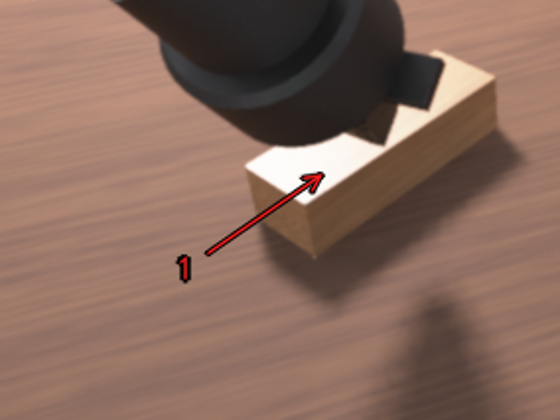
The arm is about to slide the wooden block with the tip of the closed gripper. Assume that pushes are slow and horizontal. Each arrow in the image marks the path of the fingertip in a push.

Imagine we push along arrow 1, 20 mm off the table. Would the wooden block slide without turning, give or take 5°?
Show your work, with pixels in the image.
The push goes from [207, 253] to [320, 175].
In the image, it goes mostly right.
The center of mass is at [380, 144]. Projected to the push's height, it's at [379, 135].
The push's line passes through the center of mass.
Pushing right, through the center of mass, slides it with almost no turn.
Answer: Yes.
